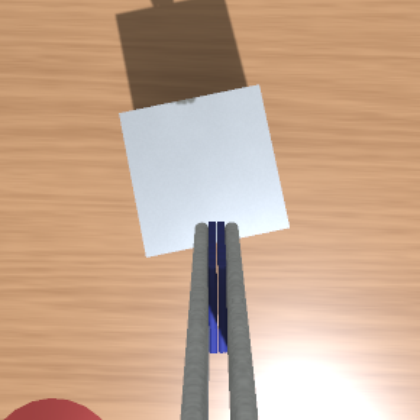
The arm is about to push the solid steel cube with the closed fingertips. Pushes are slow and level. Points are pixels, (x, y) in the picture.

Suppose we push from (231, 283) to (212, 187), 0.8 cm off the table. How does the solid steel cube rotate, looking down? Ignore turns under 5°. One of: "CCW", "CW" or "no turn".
no turn
